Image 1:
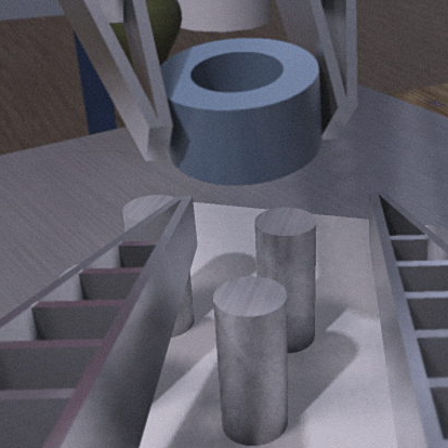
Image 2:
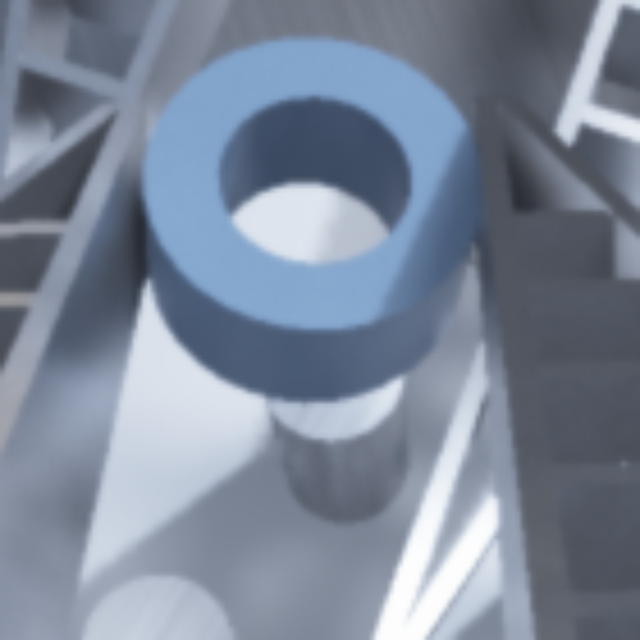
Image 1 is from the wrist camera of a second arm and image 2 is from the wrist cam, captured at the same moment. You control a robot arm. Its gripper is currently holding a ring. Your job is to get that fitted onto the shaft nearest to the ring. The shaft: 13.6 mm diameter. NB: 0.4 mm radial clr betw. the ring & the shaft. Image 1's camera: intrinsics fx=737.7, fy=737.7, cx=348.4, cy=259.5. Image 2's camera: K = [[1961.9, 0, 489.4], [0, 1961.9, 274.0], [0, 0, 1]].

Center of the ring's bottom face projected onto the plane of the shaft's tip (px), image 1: (251, 293)
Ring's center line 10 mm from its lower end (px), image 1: (239, 89)
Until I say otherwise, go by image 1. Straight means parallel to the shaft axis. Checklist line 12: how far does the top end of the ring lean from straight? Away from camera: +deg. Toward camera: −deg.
-8°
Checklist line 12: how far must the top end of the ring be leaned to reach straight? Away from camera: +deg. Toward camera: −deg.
8°
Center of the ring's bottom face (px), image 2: (307, 261)
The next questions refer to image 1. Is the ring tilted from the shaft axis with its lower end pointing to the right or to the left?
Right
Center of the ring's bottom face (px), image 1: (246, 144)
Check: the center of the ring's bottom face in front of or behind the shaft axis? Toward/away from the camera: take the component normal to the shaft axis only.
Behind
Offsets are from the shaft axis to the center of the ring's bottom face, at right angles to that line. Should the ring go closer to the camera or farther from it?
Closer
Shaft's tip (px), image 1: (250, 295)
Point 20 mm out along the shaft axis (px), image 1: (246, 198)
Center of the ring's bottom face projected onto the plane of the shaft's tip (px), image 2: (326, 377)
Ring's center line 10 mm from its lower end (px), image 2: (313, 198)
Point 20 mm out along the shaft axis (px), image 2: (319, 296)
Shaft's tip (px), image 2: (332, 371)
